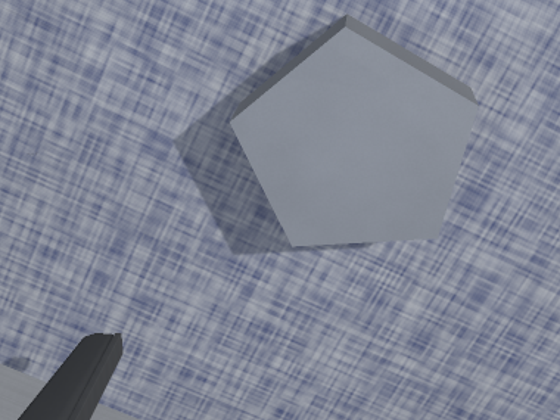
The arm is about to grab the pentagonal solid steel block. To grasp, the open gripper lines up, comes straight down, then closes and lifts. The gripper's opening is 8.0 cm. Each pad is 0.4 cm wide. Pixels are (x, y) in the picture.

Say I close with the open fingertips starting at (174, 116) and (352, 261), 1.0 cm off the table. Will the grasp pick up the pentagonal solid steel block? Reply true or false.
false
